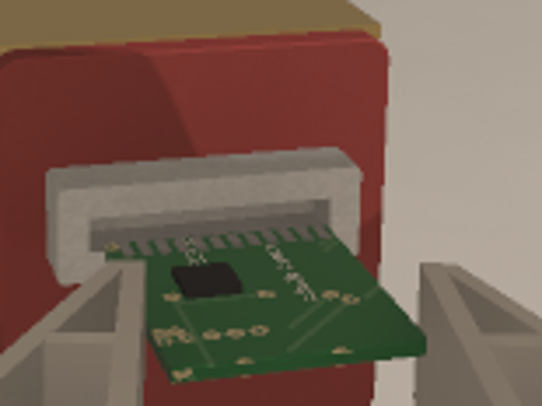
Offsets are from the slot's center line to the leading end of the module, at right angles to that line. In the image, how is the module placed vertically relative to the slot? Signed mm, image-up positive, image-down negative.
-1 mm
